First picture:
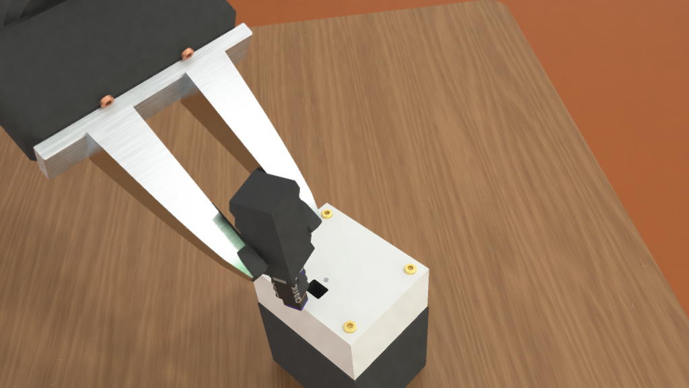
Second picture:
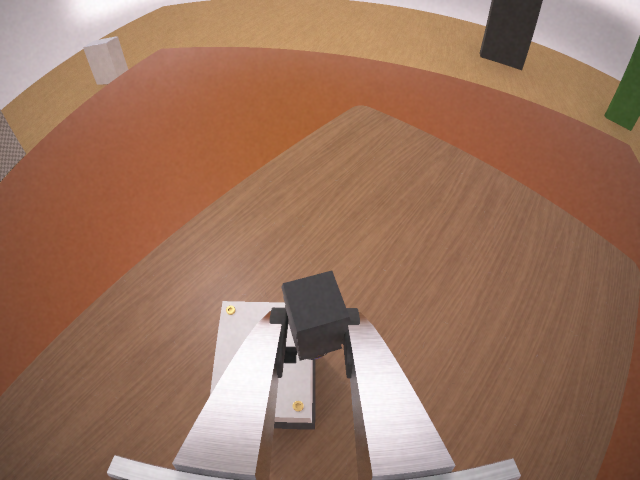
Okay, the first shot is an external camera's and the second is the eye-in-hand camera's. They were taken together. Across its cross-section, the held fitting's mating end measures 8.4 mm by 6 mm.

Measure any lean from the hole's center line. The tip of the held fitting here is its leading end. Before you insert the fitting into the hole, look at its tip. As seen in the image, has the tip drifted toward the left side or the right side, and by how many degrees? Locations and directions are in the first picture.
The right side, 3 degrees

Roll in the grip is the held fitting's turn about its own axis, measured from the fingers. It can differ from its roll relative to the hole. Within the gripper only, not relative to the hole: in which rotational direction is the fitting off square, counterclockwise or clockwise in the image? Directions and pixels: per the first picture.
Counterclockwise

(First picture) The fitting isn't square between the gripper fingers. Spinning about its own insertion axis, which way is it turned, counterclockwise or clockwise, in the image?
counterclockwise

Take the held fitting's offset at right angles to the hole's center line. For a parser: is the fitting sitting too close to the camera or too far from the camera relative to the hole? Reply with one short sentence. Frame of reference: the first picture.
It is too close to the camera.

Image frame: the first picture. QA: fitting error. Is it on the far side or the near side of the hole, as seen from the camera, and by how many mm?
Near side, 7.7 mm

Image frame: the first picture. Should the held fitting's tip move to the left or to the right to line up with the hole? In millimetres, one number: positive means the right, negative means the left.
8.8

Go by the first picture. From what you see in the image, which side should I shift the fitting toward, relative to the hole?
The right

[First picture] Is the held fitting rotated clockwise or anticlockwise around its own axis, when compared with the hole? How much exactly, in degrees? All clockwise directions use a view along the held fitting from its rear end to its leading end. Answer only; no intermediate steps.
17° anticlockwise

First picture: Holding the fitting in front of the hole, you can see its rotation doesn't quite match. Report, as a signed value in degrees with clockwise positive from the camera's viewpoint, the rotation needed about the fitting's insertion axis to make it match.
+17 degrees
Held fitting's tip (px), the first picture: (296, 303)
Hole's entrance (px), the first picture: (316, 289)
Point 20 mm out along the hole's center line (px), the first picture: (311, 258)
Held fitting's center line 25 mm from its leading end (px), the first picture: (284, 263)
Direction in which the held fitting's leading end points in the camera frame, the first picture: [0.13, 0.71, 0.70]
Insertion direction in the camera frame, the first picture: [0.06, 0.70, 0.71]
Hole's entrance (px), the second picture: (290, 355)
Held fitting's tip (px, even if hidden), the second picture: (314, 351)
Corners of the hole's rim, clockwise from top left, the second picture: (284, 346), (297, 346), (296, 363), (283, 363)
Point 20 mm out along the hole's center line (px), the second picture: (286, 341)
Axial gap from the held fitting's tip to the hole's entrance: 3.4 mm
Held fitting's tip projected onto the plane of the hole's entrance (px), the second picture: (314, 353)
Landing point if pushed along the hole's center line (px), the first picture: (297, 308)
